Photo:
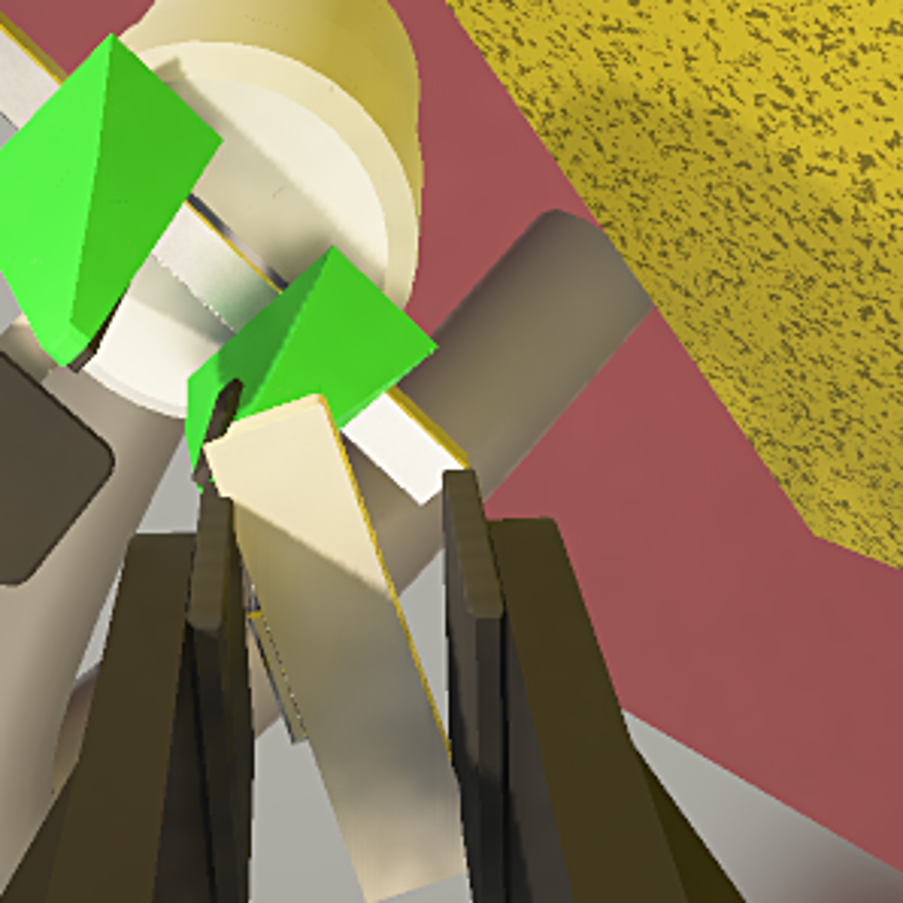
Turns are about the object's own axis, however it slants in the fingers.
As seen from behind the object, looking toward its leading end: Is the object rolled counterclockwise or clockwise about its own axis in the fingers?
counterclockwise
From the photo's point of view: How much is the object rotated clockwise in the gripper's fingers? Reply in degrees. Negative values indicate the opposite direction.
-17
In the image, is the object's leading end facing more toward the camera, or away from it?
away
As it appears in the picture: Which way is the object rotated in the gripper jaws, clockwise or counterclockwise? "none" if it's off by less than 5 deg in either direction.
counterclockwise
